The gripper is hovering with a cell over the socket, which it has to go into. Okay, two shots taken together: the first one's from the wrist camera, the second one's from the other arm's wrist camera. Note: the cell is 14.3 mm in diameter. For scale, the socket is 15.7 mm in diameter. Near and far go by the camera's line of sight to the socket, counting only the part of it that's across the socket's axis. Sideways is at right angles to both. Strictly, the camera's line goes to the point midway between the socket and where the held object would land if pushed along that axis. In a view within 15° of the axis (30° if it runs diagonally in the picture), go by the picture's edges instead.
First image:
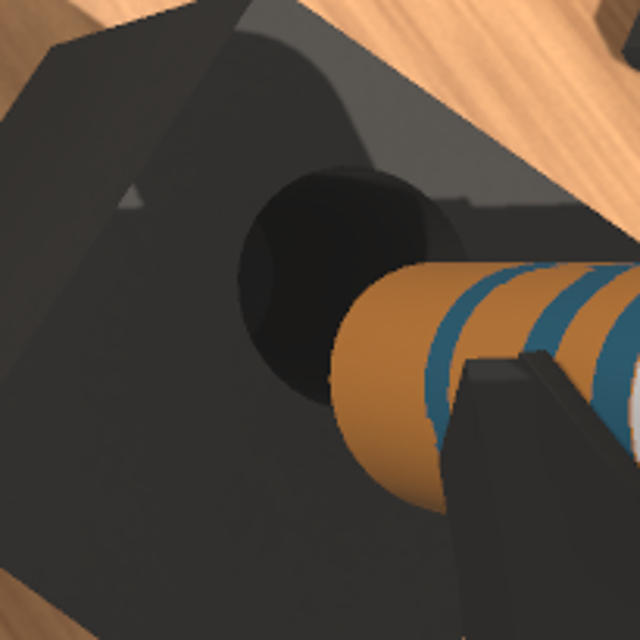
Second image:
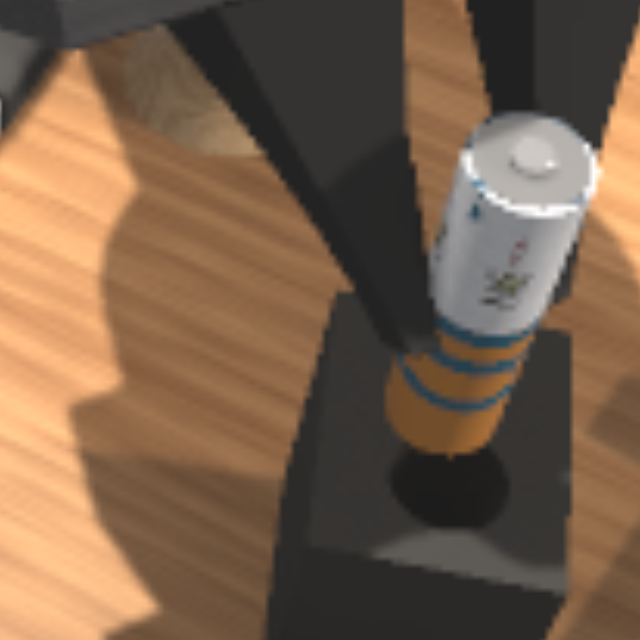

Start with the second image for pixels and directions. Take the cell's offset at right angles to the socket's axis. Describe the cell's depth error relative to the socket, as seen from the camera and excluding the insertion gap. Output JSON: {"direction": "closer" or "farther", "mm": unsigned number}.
{"direction": "farther", "mm": 3}
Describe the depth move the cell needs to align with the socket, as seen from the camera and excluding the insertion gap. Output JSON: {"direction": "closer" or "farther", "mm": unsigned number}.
{"direction": "closer", "mm": 3}
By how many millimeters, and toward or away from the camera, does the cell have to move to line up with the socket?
3 mm toward the camera.
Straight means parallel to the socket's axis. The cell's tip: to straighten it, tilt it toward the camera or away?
Toward, by 3°.
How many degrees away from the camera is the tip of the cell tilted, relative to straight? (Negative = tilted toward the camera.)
3°
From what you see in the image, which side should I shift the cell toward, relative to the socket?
The right
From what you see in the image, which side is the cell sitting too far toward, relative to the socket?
The left
